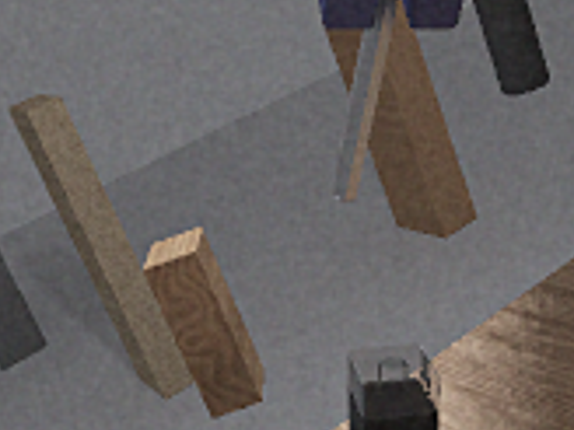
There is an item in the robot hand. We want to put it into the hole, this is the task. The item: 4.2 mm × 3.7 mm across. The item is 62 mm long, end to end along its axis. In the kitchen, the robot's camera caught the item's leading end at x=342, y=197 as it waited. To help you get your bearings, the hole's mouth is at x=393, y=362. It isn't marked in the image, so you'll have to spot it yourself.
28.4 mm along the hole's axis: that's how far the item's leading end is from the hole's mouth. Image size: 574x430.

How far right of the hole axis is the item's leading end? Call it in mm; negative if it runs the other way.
-8
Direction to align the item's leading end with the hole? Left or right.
Right
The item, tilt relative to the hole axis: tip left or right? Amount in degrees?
12 deg left
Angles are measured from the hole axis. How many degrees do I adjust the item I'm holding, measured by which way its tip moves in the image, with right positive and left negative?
12°
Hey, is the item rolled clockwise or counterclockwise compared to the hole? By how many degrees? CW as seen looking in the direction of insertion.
Unclear from this view: somewhere between 48 deg clockwise and 10 deg counterclockwise. I'd look again from closer, or from another side.
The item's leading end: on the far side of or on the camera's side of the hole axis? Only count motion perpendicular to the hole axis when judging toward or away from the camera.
Camera's side
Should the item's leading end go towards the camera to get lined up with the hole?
No
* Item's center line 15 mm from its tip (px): x=362, y=101
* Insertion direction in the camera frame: [-0.01, 0.97, 0.23]
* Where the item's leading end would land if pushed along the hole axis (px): x=342, y=370
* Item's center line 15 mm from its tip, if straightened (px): x=342, y=100
